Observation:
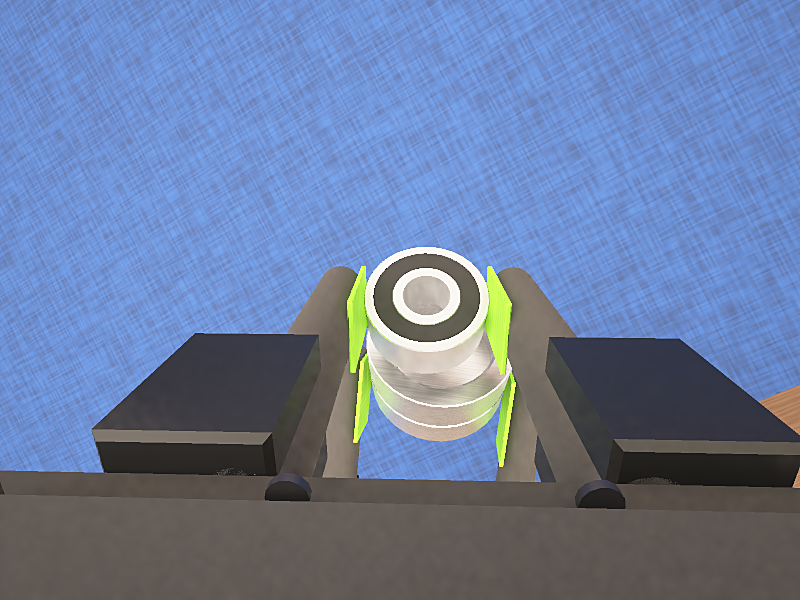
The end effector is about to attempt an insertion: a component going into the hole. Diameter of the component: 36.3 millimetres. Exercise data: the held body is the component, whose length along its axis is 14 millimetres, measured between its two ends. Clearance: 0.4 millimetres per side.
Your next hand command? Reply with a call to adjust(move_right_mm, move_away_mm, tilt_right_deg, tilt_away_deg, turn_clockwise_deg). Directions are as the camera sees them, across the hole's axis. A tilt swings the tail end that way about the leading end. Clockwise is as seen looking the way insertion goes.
adjust(5.3, 2.8, 0, 4, 0)
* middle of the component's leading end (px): [425, 320]
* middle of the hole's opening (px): [440, 336]
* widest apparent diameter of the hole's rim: 109 px
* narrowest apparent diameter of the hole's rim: 91 px
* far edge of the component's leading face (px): [429, 273]
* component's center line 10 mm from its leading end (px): [426, 303]
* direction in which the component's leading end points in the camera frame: [0.03, 0.55, 0.84]
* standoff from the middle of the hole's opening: 13.2 mm
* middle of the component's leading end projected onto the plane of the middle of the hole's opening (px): [424, 342]
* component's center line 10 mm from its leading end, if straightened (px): [426, 301]
